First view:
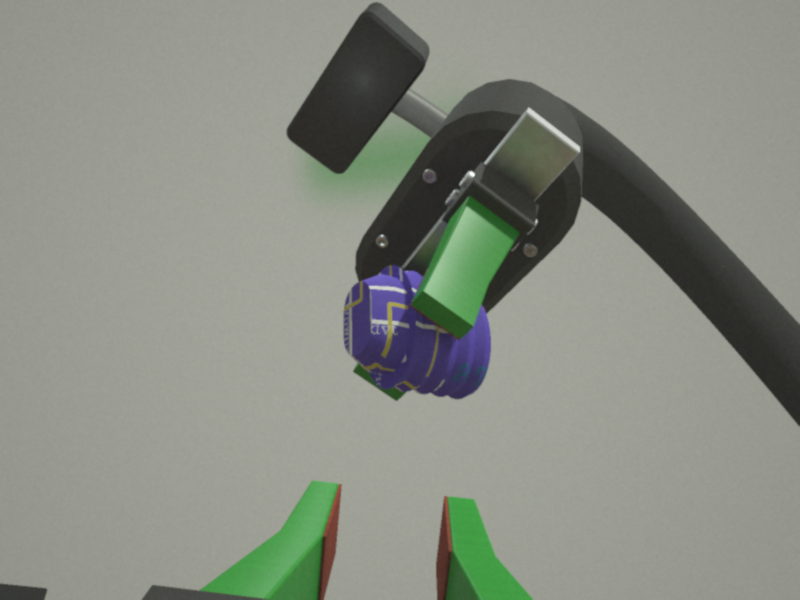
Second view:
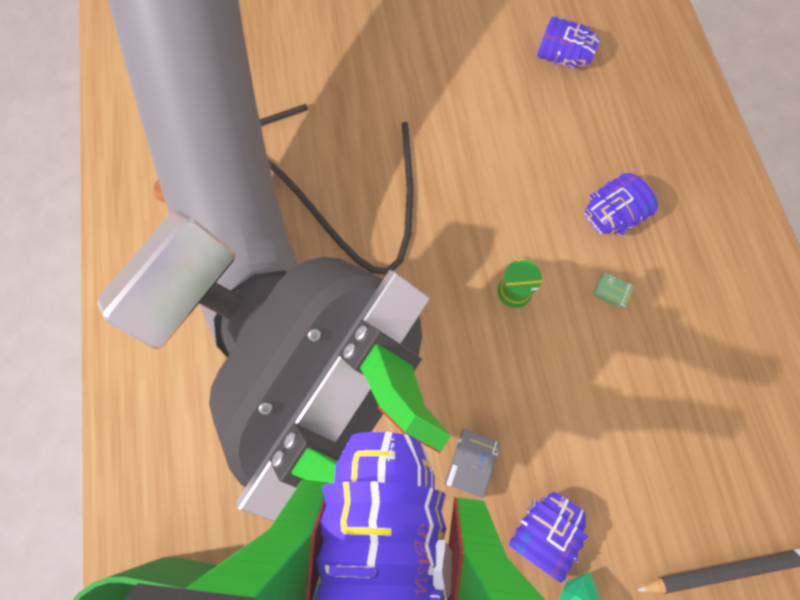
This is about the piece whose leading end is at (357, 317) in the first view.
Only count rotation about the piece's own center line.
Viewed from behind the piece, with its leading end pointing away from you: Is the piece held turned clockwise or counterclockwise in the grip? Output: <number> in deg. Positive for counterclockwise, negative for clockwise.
17

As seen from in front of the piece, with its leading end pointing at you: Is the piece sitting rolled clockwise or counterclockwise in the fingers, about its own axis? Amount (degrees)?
Clockwise, 17 degrees

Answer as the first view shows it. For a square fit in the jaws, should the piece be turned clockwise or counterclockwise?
Counterclockwise

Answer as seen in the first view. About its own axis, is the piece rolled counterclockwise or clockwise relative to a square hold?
Clockwise
